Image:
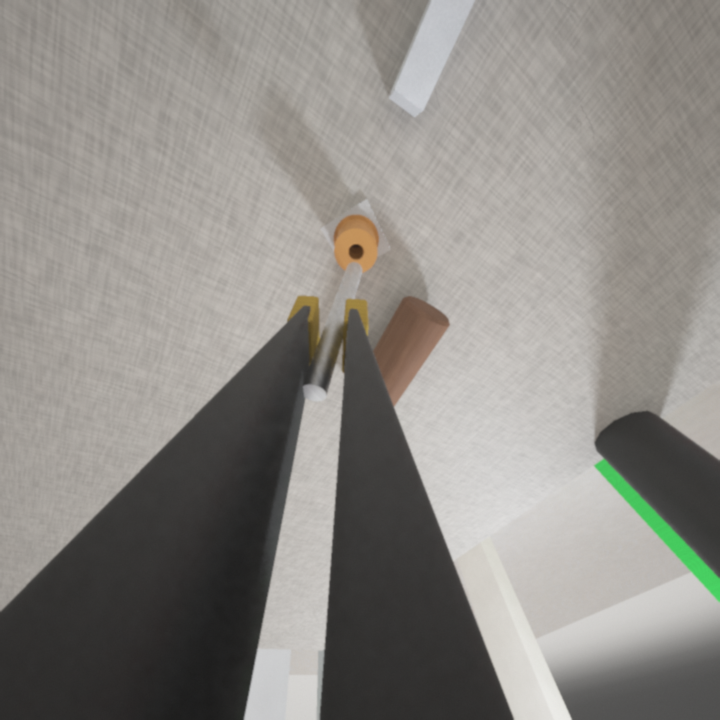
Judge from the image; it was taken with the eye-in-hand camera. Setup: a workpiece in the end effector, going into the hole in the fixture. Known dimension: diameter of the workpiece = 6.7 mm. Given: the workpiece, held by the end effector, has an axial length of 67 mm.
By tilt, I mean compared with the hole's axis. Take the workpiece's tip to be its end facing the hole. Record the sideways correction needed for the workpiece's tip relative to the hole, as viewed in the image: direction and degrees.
Left, 8°
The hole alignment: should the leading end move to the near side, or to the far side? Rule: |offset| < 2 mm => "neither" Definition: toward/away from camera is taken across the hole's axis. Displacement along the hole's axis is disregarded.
near side
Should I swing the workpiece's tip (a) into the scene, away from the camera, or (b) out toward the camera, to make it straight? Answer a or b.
a
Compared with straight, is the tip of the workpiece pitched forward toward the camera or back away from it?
The tip is pitched forward toward the camera.
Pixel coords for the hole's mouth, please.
(355, 252)
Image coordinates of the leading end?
(354, 269)
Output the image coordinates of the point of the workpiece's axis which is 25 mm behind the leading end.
(343, 302)
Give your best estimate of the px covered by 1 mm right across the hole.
2.2
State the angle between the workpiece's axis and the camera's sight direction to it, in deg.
28
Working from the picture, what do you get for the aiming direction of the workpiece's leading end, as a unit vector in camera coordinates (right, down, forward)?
[0.13, -0.69, 0.71]
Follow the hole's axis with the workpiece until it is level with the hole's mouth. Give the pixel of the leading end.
(354, 260)
